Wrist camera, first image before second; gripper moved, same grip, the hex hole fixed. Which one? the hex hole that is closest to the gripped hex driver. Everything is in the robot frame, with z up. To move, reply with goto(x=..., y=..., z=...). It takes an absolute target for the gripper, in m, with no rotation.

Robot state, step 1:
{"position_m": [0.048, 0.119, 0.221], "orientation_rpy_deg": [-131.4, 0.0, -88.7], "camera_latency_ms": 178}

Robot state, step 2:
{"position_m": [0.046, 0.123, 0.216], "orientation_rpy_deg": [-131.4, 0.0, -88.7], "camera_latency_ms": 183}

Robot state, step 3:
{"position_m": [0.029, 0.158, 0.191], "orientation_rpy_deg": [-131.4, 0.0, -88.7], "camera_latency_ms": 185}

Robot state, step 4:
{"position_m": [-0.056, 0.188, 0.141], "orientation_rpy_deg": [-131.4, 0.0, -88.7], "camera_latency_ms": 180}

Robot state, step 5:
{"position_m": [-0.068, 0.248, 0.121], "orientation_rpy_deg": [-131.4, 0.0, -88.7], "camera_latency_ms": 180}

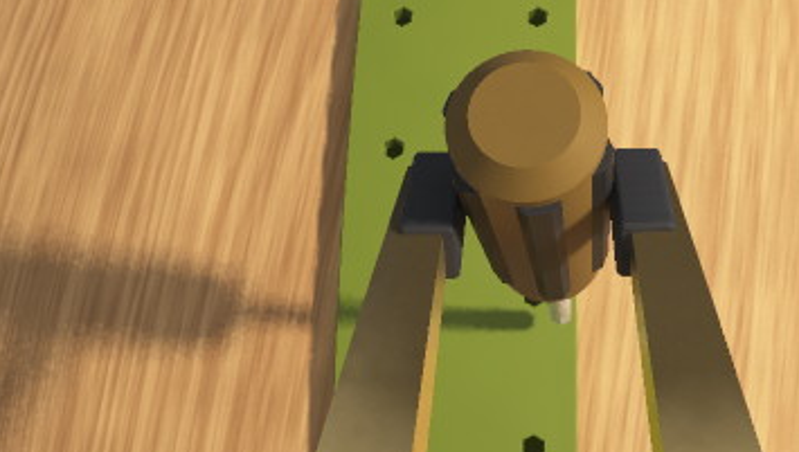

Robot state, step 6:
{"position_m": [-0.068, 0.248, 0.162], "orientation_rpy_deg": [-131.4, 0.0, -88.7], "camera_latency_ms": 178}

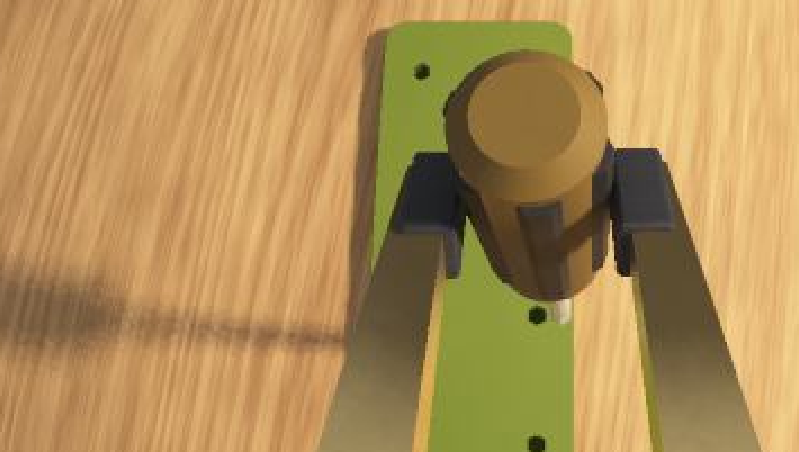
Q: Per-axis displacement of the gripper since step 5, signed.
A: [0.000, 0.000, 0.041]
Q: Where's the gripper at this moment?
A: [-0.068, 0.248, 0.162]
